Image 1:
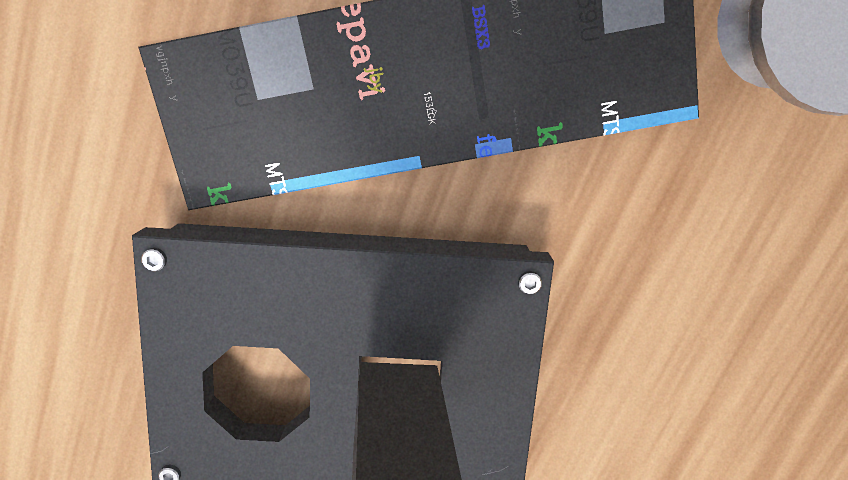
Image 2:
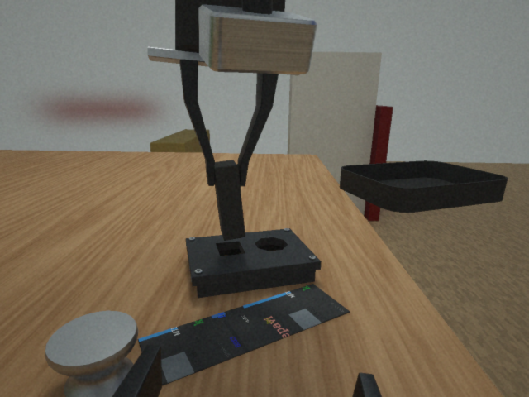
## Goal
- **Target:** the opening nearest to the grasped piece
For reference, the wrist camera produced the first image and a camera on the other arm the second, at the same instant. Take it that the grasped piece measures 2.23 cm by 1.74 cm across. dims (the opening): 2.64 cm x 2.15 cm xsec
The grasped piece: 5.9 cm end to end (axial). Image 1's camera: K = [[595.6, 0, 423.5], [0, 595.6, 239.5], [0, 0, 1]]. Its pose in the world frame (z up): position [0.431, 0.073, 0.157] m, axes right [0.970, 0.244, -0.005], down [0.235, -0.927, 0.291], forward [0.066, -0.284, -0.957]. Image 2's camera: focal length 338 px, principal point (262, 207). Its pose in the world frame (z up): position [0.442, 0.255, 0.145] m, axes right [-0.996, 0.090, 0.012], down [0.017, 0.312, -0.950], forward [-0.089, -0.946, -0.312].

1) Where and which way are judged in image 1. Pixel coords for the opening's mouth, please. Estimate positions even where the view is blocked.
(398, 403)

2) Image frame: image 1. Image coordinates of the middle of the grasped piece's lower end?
(394, 405)

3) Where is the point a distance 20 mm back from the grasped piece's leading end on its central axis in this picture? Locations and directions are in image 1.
(398, 462)

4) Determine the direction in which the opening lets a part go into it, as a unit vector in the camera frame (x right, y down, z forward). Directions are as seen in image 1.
[0.01, -0.29, 0.96]

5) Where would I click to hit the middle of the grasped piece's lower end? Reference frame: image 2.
(232, 233)

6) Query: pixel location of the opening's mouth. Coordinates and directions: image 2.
(230, 248)

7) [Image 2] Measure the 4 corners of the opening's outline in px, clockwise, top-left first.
(215, 243), (239, 240), (245, 253), (220, 256)

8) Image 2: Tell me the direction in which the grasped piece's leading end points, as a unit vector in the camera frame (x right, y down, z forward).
[0.08, 0.94, 0.33]

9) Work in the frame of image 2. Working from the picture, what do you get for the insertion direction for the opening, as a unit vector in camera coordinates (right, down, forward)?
[-0.01, 0.95, 0.31]

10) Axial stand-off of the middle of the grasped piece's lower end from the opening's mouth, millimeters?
17.6 mm

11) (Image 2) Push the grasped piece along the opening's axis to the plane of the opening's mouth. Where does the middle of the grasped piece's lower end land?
(233, 253)

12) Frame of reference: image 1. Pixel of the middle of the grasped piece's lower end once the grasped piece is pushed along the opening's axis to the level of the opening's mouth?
(398, 367)

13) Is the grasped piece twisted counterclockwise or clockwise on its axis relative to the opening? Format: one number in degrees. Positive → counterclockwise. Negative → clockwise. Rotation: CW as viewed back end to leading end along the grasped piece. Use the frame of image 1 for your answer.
-2

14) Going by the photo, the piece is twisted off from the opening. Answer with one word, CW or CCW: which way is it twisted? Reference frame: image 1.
CW

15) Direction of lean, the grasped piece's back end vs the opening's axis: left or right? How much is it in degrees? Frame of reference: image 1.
Right, 5°

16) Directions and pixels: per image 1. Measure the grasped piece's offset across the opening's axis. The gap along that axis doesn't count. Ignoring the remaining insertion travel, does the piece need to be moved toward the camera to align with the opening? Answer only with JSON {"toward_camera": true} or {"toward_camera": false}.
{"toward_camera": false}

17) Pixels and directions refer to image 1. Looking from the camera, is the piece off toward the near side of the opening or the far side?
Near side
